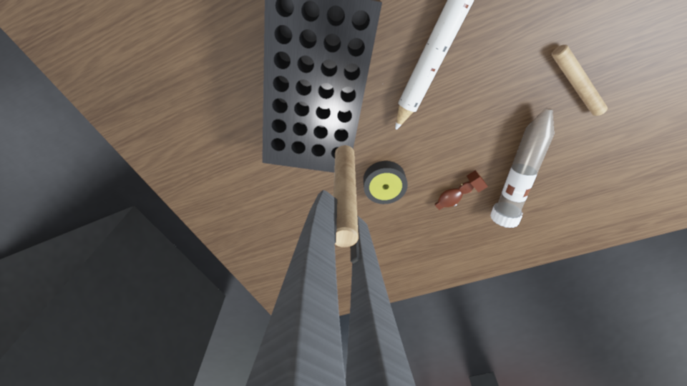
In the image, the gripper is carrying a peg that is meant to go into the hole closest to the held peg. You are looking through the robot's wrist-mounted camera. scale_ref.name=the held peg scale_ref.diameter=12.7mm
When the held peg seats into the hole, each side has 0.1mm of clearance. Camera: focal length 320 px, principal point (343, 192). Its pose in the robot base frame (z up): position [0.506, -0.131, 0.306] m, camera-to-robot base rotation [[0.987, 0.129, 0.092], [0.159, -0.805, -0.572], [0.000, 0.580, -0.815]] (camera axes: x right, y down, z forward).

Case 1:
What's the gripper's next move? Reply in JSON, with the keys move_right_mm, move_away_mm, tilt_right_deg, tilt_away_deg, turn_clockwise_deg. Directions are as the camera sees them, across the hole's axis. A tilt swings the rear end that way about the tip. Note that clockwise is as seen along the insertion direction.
{"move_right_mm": 0.0, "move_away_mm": 0.0, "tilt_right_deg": 0, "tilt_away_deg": 0, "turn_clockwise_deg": 0}
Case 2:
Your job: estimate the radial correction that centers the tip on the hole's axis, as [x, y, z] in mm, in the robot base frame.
[0.0, 0.0, 0.0]
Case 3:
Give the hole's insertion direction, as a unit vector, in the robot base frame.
[0.00, 0.00, -1.00]
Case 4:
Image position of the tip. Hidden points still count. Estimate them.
(344, 152)
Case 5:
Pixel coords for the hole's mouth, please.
(344, 115)
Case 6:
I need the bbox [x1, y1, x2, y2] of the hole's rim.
[336, 108, 352, 123]
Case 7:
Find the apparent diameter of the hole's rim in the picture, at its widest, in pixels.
15 px
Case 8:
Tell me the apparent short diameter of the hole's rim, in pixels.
15 px
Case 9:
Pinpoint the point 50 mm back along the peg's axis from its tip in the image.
(344, 196)
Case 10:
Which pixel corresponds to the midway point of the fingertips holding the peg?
(343, 208)
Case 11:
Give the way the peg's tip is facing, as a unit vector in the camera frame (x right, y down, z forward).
[0.00, -0.58, 0.81]
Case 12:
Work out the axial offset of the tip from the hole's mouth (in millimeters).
65.6 mm
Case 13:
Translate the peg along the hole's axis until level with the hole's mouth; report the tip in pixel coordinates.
(344, 115)
